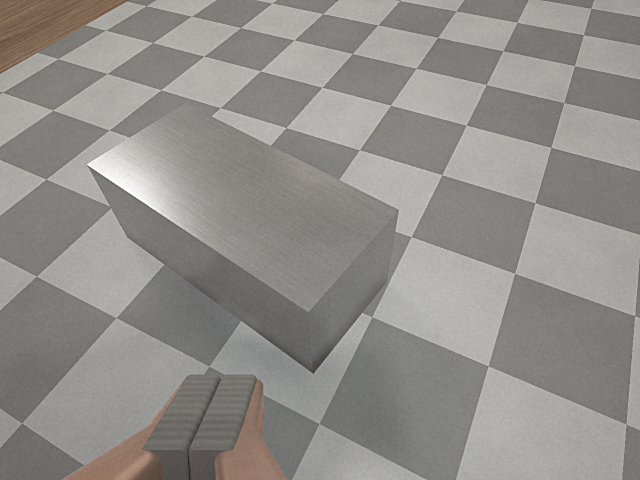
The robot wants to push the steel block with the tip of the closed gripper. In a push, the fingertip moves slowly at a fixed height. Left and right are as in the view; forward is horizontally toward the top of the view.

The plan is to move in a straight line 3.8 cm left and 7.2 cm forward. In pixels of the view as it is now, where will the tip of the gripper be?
(150, 212)

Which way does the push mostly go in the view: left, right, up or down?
up

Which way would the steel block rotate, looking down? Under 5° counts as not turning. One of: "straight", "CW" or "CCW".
CW

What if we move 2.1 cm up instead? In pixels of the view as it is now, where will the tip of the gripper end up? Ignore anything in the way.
(206, 367)
